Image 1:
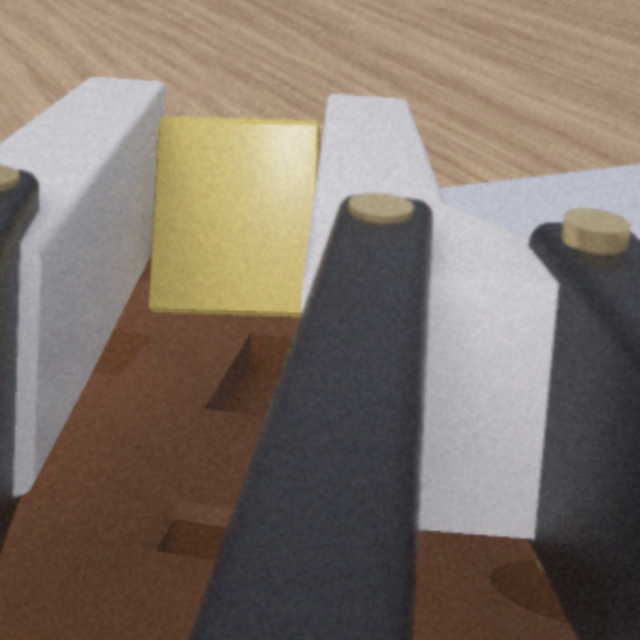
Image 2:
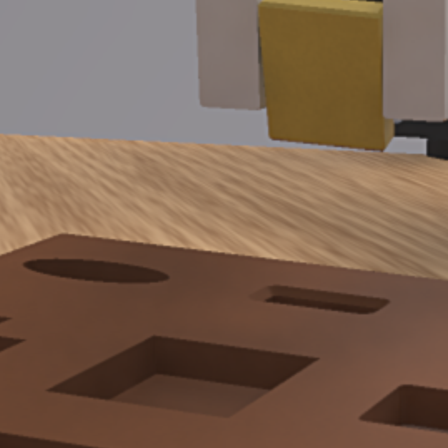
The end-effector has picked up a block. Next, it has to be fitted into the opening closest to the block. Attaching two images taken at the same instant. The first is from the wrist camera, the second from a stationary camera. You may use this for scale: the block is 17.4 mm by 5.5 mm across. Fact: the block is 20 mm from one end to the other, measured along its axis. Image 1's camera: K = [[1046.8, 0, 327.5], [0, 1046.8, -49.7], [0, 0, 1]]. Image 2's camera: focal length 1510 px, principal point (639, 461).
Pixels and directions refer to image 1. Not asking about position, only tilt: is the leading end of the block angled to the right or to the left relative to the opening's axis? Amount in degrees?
1 degree right
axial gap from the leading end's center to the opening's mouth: 24.5 mm
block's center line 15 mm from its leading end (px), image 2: (326, 40)
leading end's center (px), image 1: (233, 311)
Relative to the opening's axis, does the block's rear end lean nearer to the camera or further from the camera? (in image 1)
further
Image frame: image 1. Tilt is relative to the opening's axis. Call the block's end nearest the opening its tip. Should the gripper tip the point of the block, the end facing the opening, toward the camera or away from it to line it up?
Away from it
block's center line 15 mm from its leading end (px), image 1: (239, 168)
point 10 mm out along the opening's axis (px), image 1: (251, 447)
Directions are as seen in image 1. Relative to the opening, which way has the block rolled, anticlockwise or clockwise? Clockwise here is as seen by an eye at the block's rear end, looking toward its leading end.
anticlockwise
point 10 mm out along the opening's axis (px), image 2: (317, 235)
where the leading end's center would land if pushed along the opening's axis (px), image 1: (222, 532)
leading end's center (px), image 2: (331, 140)
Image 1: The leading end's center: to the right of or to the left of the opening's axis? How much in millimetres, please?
2.7 mm left
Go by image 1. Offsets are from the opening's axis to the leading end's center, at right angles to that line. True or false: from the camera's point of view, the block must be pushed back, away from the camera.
False
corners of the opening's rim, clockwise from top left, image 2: (253, 297), (273, 287), (383, 301), (366, 312)
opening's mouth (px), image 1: (247, 537)
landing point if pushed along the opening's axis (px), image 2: (335, 301)
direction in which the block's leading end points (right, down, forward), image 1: [-0.03, 0.98, -0.17]
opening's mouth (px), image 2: (319, 299)
